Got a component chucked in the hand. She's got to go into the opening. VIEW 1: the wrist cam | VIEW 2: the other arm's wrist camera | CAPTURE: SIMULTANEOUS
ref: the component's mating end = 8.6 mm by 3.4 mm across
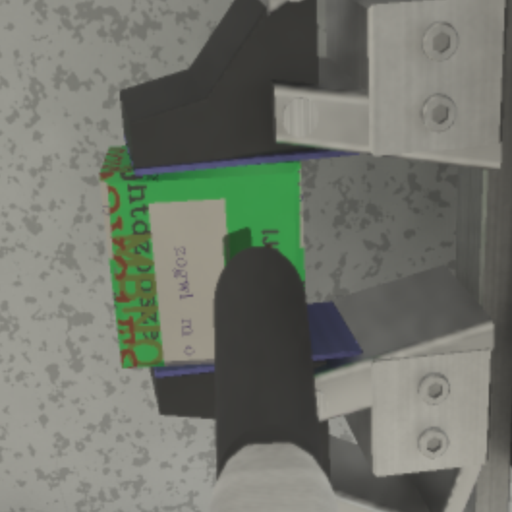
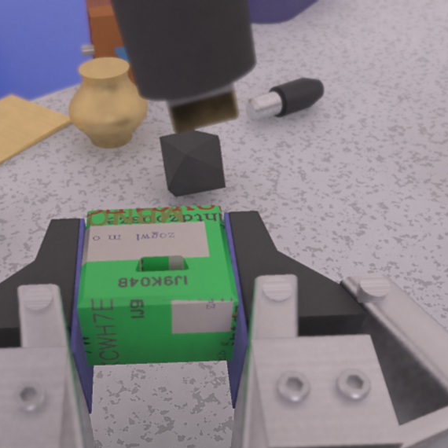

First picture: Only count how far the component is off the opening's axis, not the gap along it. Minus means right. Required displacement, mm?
2.4 mm
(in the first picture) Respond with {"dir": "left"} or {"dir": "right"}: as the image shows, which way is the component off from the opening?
{"dir": "right"}
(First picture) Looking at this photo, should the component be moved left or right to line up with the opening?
It should be moved left.
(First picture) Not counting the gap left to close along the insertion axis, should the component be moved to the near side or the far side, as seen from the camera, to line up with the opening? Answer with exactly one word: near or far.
far
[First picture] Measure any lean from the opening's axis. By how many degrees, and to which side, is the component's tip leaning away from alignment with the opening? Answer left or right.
2 degrees, left
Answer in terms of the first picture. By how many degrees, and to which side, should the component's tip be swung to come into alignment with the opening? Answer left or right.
2 degrees, right
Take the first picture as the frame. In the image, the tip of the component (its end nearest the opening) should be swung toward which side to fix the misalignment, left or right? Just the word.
right
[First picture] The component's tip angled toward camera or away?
toward
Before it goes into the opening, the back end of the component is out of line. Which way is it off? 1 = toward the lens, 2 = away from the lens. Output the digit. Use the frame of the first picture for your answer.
2
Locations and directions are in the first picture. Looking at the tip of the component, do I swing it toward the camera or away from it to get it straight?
Away
